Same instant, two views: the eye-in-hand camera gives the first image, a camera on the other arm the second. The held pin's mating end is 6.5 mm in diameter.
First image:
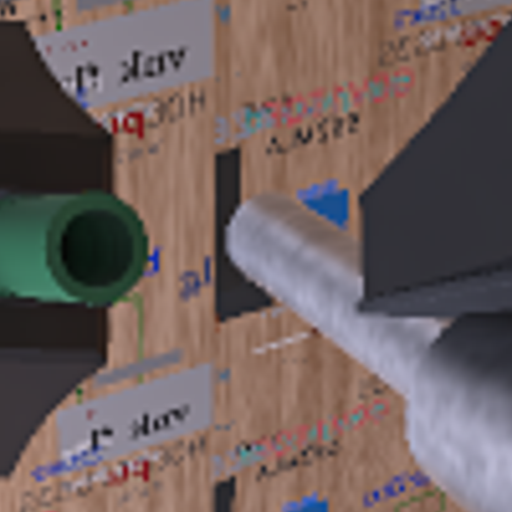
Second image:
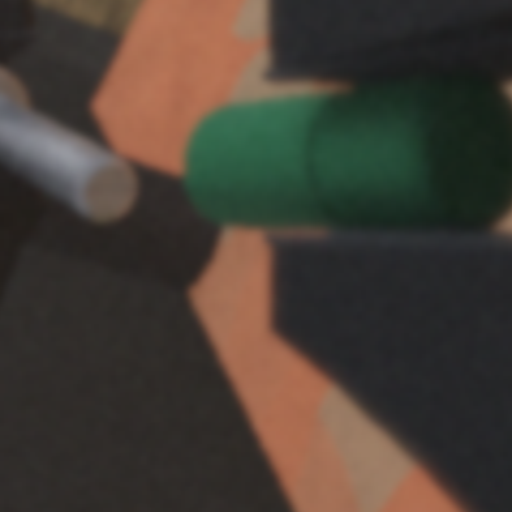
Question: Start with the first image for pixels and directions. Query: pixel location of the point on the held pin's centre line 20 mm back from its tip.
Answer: (390, 320)
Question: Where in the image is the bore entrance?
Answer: (97, 248)
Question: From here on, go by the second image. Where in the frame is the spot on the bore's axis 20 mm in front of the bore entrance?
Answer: (126, 172)
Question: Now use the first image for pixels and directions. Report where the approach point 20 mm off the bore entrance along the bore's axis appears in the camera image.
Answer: (192, 250)
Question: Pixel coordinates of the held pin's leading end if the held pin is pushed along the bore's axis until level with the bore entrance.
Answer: (119, 232)
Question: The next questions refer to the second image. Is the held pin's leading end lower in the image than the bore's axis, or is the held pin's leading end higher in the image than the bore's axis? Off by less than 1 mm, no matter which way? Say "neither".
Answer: lower
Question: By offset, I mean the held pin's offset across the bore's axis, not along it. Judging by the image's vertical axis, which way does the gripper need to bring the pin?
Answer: Up
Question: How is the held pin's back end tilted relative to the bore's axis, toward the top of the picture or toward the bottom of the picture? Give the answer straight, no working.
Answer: up
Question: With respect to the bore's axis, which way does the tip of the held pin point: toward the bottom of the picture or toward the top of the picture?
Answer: down
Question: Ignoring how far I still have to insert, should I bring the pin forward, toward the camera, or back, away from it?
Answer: I should bring it forward.
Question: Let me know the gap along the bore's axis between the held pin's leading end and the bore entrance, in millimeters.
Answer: 28.1 mm
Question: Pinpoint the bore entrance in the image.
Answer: (238, 165)
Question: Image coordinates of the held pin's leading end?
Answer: (108, 190)
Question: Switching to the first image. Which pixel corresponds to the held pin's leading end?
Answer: (264, 233)
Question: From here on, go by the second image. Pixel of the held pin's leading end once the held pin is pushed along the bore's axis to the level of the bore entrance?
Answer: (261, 185)
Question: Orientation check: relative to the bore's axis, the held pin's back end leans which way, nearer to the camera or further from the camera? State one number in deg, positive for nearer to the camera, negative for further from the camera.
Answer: 1.0
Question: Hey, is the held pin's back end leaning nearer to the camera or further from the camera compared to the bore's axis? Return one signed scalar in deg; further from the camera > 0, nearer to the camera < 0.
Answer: -1.0
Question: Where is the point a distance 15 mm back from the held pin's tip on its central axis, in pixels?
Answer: (45, 154)
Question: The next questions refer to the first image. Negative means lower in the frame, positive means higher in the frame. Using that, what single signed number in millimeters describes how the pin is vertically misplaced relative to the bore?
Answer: +1.4 mm
